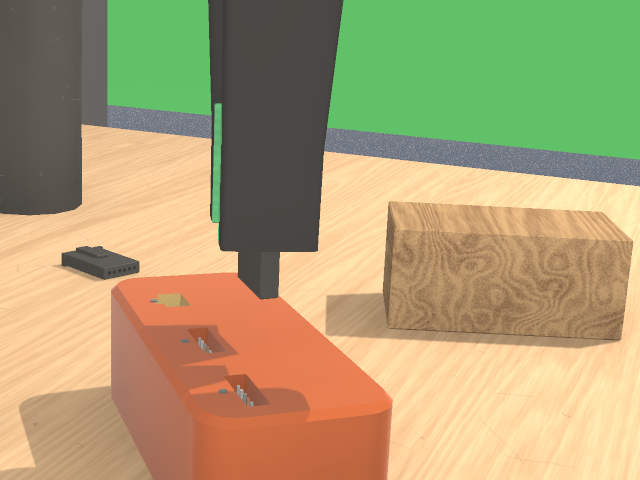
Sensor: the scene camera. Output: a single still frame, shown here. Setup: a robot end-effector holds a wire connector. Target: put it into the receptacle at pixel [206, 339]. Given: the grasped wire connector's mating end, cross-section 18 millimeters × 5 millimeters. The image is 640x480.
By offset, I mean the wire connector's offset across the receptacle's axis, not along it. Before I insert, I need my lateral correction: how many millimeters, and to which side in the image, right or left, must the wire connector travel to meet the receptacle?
12.5 mm, left
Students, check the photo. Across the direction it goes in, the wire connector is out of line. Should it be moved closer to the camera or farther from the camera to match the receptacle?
Closer
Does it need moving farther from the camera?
No.
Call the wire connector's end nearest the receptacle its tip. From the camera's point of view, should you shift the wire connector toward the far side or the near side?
The near side
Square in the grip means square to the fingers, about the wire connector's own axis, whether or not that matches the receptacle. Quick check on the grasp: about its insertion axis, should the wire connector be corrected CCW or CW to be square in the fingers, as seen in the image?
CW
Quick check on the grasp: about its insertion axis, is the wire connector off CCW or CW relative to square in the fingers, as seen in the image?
CCW
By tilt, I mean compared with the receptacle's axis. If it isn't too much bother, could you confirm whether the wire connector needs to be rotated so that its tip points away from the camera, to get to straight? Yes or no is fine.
No
